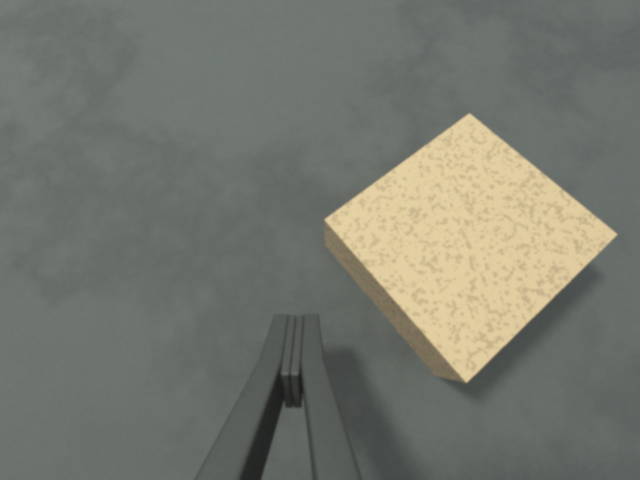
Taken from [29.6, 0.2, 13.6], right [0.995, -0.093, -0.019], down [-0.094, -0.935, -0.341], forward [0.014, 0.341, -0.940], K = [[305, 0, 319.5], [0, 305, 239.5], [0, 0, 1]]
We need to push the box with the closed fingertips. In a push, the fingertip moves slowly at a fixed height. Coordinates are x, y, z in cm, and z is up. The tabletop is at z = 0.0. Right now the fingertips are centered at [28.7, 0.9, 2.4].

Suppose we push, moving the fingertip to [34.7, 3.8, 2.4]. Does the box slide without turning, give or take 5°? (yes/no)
yes

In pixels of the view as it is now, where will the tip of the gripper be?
[447, 238]

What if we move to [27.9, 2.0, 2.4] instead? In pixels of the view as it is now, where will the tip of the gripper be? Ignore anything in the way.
[272, 301]

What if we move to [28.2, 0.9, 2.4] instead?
[284, 332]

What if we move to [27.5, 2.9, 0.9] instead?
[268, 286]

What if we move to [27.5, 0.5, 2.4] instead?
[262, 345]

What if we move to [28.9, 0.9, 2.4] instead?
[304, 330]

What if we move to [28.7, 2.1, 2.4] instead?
[295, 298]

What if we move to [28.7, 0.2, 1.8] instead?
[300, 352]
